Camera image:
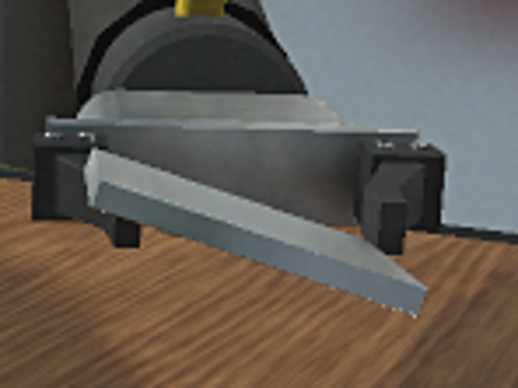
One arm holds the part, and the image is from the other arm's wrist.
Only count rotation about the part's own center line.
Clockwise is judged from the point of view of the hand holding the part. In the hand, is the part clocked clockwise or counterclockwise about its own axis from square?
counterclockwise
